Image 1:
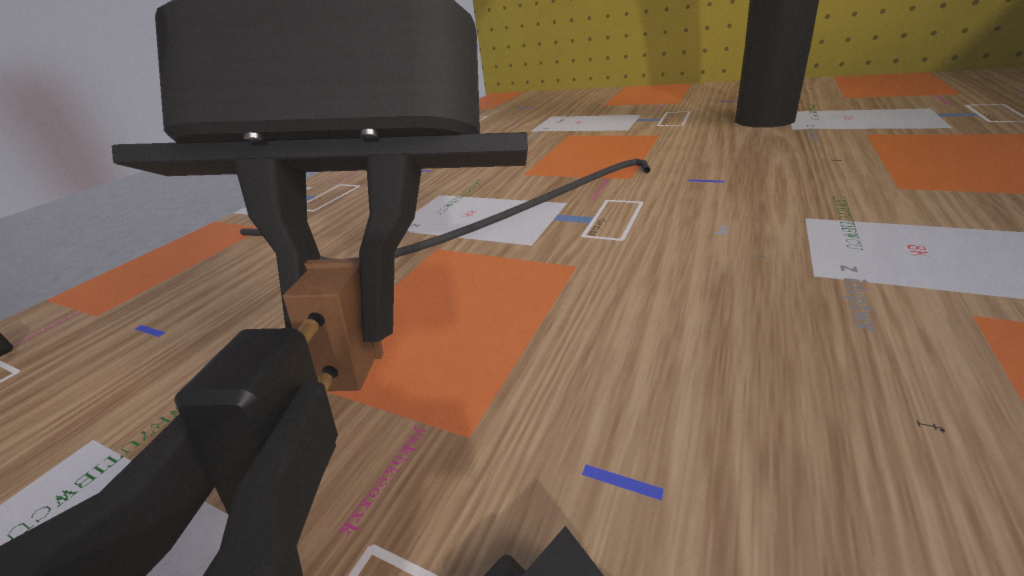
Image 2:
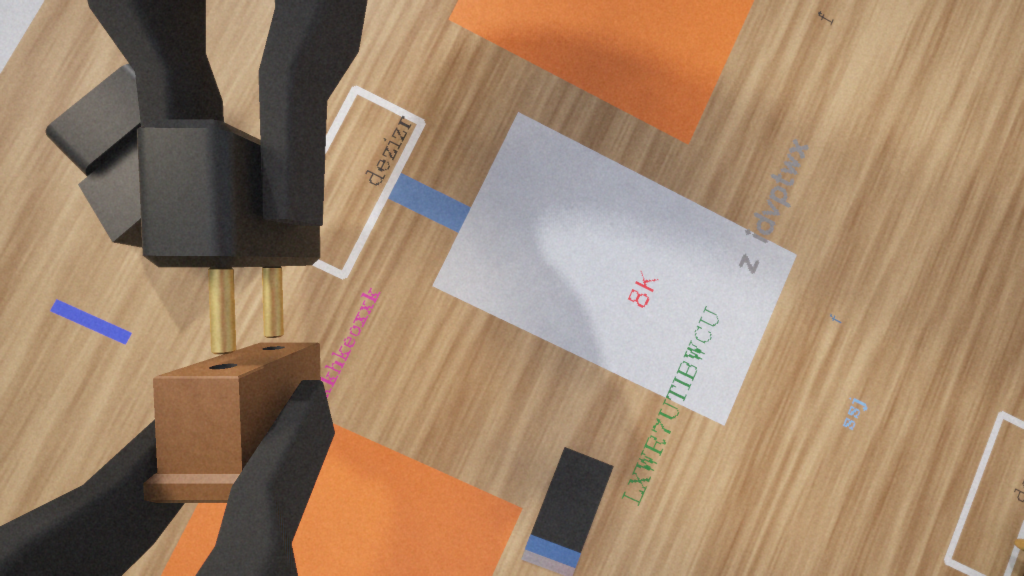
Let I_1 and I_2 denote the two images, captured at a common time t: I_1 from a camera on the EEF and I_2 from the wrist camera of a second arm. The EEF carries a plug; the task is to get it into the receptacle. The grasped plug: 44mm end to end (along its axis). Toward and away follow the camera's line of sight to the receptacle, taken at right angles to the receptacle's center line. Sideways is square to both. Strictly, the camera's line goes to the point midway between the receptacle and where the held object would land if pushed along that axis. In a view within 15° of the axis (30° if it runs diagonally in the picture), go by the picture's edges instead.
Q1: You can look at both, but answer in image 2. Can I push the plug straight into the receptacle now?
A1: Yes. It's lined up and straight, so push it straight in.

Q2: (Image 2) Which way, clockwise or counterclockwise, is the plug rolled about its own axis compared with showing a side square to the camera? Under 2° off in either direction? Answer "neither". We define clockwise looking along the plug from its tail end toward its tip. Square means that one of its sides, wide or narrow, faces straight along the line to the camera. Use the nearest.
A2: Clockwise
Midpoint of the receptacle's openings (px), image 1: [323, 346]
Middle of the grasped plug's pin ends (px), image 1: [319, 352]
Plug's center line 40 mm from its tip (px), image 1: [247, 459]
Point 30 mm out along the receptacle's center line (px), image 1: [277, 417]
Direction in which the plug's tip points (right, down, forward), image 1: [0.00, -0.45, 0.89]
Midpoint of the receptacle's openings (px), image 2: [250, 356]
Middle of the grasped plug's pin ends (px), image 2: [251, 344]
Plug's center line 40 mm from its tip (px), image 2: [245, 163]
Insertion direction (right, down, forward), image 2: [0.00, 1.00, 0.06]
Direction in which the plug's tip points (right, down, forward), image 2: [-0.01, 1.00, 0.06]
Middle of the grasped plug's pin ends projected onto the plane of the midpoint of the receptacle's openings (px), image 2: [251, 356]
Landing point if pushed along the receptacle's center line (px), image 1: [322, 346]
